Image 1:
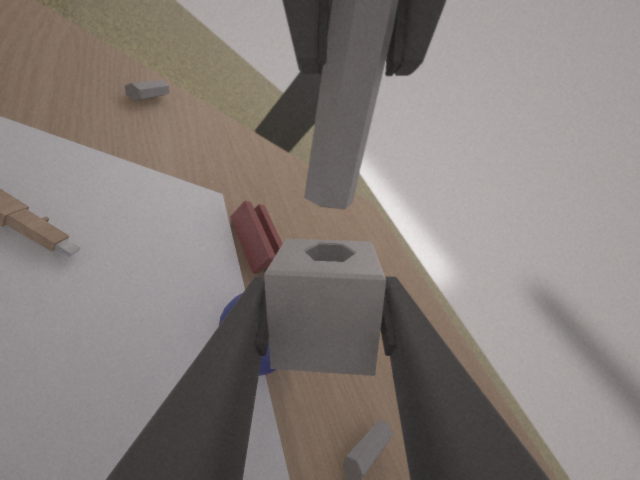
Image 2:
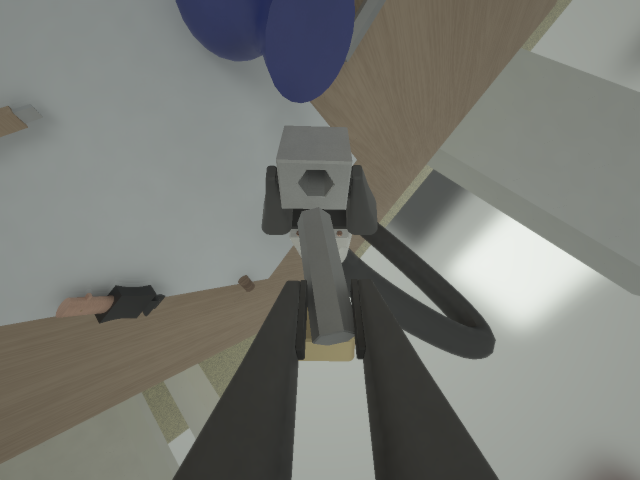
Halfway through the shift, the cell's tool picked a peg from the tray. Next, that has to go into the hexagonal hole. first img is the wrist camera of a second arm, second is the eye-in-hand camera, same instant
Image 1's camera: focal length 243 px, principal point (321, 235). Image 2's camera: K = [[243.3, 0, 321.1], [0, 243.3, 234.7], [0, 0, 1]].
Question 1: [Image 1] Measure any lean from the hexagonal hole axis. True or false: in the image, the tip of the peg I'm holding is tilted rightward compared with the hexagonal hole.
False
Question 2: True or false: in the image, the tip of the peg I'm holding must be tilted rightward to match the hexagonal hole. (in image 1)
True
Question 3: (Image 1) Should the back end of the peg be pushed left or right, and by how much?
Left, 9.1°
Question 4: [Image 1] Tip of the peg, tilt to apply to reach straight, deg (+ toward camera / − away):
4.8°
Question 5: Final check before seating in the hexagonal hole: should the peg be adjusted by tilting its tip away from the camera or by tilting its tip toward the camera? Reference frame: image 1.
It should be adjusted by tilting its tip 4.8° toward the camera.
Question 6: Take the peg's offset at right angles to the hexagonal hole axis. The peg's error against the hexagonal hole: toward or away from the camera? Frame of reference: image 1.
Toward
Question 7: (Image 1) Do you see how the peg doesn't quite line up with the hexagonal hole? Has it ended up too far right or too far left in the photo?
It's ended up too far left.
